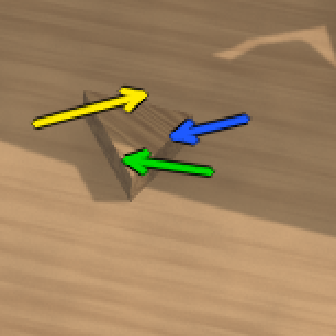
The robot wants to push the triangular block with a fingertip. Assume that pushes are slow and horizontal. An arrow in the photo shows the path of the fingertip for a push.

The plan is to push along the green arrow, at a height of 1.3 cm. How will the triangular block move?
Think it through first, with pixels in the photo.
The push goes from [209, 171] to [127, 159].
In the photo, it goes mostly left.
The center of mass is at [135, 139].
The push's line passes below the center of mass.
Pushing left, below the center of mass, turns it clockwise.
Answer: It slides, and turns clockwise by about 25° (seen from above).
